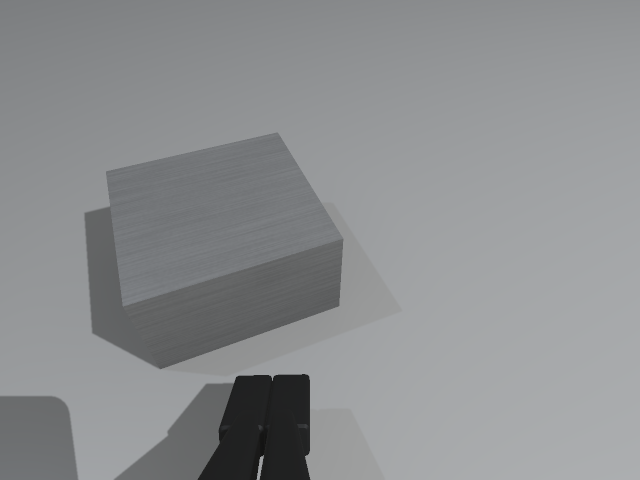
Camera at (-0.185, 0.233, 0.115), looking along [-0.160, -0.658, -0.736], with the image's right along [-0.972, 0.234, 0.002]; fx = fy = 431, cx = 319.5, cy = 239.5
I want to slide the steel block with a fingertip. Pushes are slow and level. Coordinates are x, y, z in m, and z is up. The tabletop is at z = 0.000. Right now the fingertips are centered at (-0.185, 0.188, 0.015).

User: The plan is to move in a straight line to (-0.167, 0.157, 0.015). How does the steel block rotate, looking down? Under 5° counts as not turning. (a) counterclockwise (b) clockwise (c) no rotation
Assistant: b

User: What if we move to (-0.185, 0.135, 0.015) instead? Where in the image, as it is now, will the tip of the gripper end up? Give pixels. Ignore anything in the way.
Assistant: (246, 232)

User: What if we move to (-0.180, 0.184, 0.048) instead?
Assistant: (232, 297)

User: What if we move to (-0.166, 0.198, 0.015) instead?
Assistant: (196, 449)
